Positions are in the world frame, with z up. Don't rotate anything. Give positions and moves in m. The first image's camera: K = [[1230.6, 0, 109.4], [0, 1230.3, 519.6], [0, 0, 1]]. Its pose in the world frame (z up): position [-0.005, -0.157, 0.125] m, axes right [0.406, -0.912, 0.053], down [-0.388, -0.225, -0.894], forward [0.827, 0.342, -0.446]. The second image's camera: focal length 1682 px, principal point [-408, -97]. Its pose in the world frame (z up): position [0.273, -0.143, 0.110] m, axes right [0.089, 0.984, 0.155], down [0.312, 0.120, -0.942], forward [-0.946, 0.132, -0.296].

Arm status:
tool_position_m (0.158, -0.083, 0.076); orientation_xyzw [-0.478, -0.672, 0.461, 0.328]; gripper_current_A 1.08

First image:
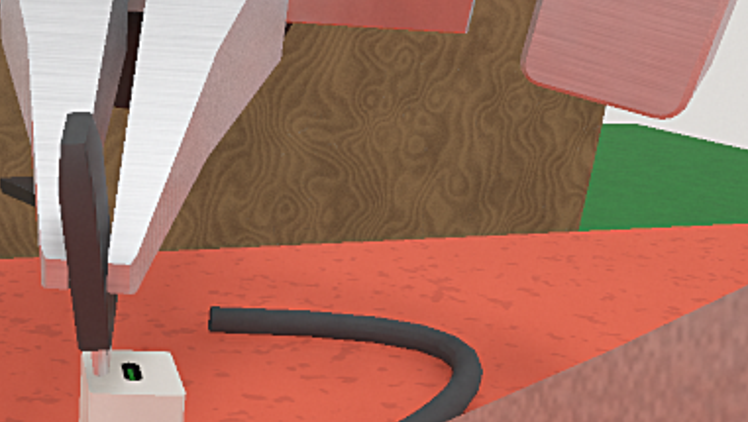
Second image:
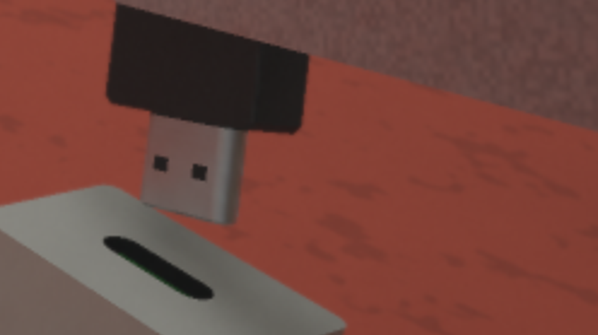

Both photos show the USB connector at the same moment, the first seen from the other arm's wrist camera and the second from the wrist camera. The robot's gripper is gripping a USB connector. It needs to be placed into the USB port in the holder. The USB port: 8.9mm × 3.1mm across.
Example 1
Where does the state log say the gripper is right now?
(0.158, -0.083, 0.076)
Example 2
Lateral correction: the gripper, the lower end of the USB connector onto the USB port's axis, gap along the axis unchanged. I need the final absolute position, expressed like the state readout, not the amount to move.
(0.162, -0.086, 0.076)
